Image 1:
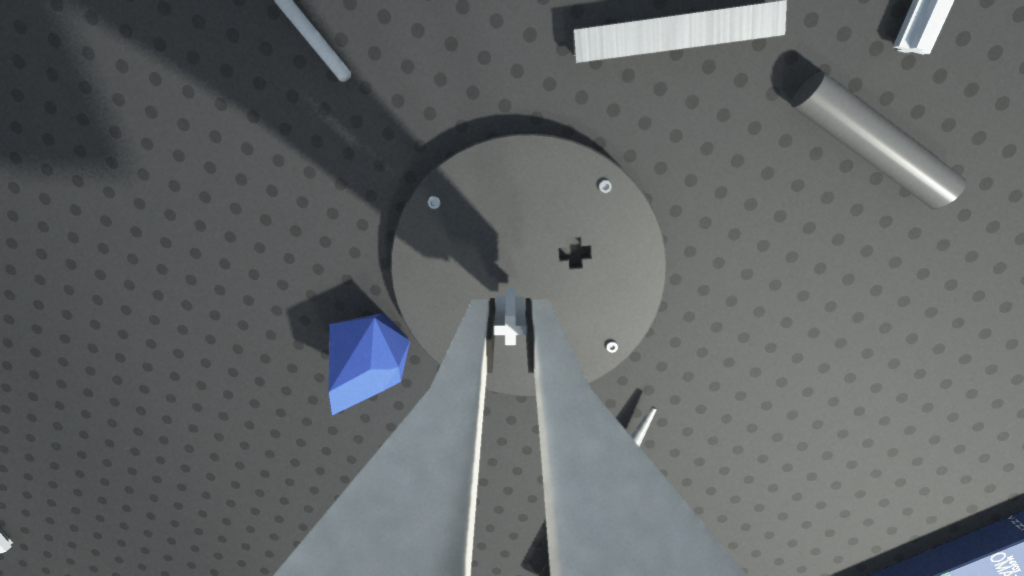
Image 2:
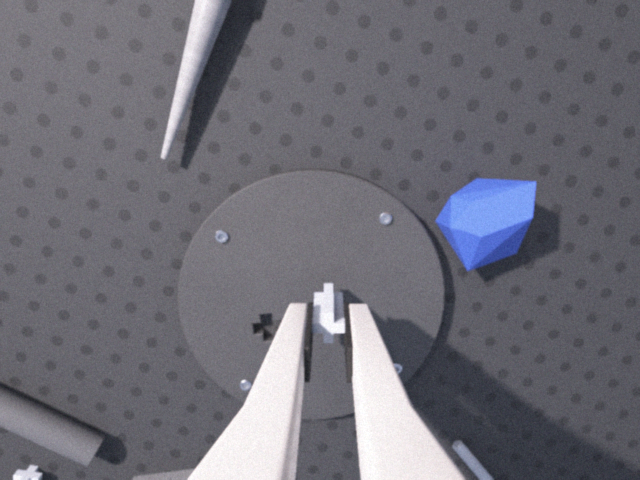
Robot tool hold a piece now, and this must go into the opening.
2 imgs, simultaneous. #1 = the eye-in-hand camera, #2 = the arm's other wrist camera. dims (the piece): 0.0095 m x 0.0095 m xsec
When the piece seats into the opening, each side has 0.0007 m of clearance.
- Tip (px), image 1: (510, 300)
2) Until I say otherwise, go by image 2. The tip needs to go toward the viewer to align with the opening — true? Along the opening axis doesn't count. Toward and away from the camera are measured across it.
No
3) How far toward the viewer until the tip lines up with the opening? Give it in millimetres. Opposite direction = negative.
-15.9
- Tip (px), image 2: (328, 296)
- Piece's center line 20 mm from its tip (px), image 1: (510, 324)
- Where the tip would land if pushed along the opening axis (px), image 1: (511, 292)
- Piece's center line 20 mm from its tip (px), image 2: (328, 321)
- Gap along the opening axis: 7.7 mm
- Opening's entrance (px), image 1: (574, 253)
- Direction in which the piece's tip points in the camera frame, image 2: [0.02, -0.26, 0.96]
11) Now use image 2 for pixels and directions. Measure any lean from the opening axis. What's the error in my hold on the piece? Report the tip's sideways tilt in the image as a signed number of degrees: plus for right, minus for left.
3°
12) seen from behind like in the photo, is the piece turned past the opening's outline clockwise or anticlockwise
clockwise
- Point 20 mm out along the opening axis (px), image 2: (263, 354)
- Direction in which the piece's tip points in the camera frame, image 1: [0.00, -0.34, 0.94]
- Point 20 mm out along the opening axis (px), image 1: (578, 271)
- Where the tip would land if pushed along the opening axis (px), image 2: (327, 288)
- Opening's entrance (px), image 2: (267, 327)
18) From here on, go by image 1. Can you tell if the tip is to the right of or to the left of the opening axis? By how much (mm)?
Left, 22.4 mm
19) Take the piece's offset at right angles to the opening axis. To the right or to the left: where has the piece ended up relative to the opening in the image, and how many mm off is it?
To the left, 22.4 mm
